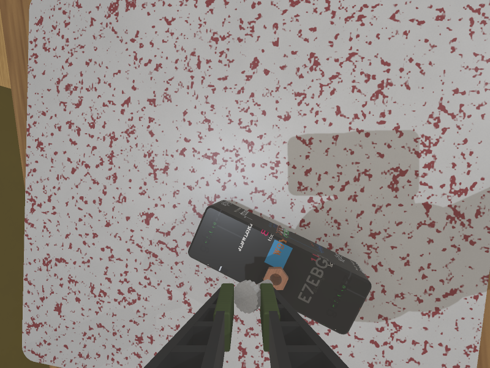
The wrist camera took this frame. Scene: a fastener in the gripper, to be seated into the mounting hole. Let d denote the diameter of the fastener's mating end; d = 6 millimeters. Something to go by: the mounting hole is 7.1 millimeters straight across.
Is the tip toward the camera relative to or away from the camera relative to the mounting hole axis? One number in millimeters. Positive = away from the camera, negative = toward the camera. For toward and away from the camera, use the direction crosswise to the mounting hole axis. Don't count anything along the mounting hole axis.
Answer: -1
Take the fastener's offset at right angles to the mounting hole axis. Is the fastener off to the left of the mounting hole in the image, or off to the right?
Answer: It's off to the left.
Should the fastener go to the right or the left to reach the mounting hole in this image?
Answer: The right
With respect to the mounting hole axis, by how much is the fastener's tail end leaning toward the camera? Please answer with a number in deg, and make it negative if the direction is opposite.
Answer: +1
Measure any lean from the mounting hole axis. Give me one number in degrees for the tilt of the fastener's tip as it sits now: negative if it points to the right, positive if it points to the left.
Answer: -24°
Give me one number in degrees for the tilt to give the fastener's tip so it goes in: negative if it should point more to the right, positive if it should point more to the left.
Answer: +24°
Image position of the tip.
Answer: [268, 284]
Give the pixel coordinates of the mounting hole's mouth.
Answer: [275, 279]
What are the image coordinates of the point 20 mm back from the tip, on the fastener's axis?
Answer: [248, 295]
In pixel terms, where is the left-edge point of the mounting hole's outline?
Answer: [269, 278]
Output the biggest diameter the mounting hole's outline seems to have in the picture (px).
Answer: 12 px
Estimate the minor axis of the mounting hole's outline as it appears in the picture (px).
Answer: 12 px
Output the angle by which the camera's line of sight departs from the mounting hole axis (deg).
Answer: 22°
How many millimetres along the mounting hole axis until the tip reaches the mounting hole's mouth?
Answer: 11 mm
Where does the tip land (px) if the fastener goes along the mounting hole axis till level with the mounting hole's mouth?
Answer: [269, 277]
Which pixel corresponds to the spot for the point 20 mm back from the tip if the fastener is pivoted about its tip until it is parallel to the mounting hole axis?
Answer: [264, 302]
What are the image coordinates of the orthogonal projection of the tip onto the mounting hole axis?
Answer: [274, 287]
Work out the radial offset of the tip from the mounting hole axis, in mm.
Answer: 4 mm
